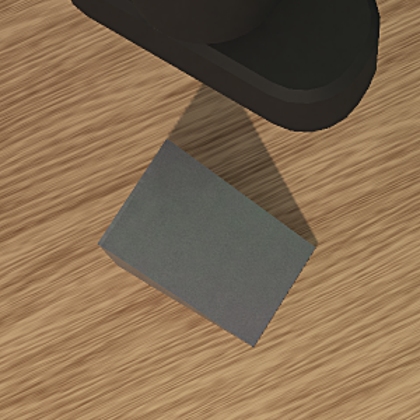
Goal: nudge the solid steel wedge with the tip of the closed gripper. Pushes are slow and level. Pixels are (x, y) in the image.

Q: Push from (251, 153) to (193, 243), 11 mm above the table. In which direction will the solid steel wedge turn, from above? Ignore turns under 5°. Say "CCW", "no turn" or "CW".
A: no turn
